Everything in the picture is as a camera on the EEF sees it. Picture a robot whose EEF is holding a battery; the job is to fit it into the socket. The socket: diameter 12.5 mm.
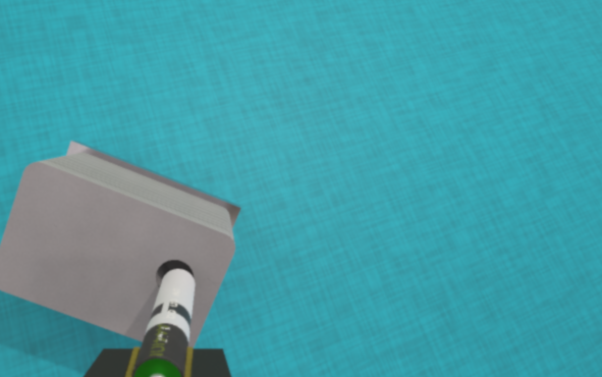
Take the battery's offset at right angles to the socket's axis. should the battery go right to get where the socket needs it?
no
